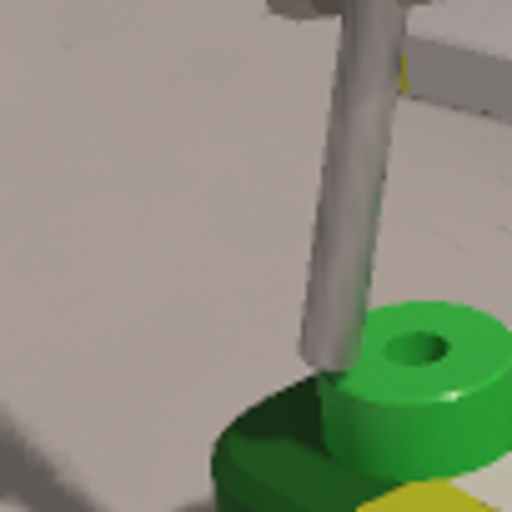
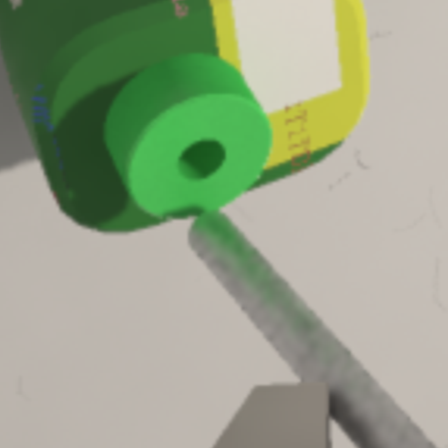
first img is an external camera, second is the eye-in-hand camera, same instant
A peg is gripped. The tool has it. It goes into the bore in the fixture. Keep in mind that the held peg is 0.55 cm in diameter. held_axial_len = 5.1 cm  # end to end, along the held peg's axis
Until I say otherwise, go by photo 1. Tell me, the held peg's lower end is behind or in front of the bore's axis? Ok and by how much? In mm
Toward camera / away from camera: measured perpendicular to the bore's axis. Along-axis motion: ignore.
In front, 4 mm

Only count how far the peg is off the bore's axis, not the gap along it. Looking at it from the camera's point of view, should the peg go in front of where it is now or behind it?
behind

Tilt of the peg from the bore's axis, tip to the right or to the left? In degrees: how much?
Left, 12 degrees

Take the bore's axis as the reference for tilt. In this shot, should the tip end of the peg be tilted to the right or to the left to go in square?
It should be tilted to the right.

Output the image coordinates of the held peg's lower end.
(328, 359)

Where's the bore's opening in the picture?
(416, 348)

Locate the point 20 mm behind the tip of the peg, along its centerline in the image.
(355, 161)

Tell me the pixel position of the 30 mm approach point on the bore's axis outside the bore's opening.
(388, 50)

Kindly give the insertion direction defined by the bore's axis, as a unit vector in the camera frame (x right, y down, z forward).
[-0.03, 0.81, 0.58]

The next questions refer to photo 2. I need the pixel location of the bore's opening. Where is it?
(201, 159)

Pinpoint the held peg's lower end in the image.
(207, 229)

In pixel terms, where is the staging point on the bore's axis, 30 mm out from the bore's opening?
(302, 348)

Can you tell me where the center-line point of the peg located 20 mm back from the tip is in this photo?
(286, 321)

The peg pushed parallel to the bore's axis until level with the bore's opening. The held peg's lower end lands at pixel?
(201, 217)

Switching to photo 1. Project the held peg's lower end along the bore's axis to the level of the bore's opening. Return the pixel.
(331, 380)

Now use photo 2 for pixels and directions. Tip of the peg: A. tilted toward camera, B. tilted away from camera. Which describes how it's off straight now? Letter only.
B

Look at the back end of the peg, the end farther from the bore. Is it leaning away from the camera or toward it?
Toward it
